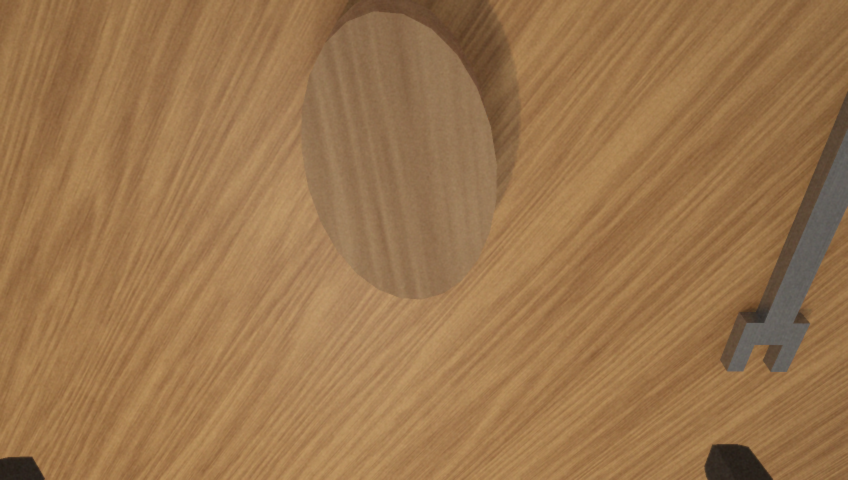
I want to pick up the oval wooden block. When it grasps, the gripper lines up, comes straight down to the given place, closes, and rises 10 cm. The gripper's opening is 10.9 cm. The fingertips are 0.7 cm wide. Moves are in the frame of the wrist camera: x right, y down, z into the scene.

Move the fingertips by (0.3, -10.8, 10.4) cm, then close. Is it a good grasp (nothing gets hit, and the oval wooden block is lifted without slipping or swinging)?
No

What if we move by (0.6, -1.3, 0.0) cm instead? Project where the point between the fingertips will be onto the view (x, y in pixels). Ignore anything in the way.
(405, 381)
